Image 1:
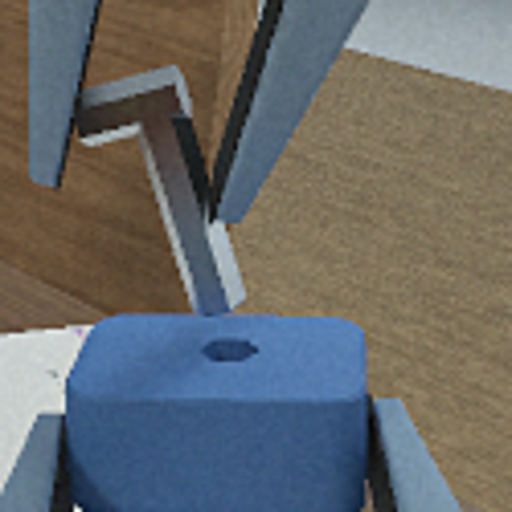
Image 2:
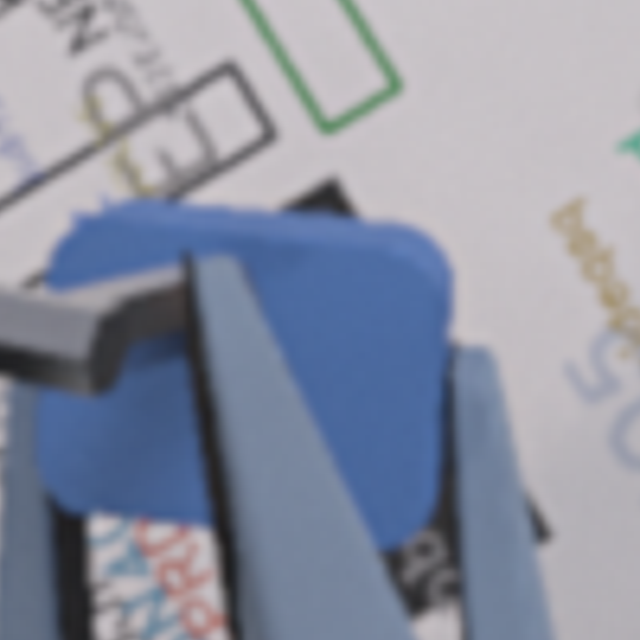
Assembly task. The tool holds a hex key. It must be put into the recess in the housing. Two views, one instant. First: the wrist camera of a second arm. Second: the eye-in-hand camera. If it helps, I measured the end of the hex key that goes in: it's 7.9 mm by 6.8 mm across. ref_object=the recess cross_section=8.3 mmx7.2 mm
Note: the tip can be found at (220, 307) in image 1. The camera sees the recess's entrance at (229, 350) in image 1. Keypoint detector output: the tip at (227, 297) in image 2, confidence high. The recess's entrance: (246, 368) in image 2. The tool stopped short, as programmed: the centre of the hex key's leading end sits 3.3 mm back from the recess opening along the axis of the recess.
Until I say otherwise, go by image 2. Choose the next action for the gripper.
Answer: Tilt the hex key's tail end 16 degrees right, pivoting on its tip. Move the hex key 1 mm right and 7 mm down in the image. Then push it straight in.
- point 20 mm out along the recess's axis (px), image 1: (226, 207)
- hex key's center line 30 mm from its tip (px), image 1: (157, 105)
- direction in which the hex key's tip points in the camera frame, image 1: [0.29, 0.95, 0.15]
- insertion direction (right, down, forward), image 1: [0.02, 0.98, 0.19]
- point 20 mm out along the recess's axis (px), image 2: (210, 416)
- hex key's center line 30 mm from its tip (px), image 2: (70, 341)
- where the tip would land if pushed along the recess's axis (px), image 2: (233, 291)
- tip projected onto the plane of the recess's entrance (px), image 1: (221, 329)
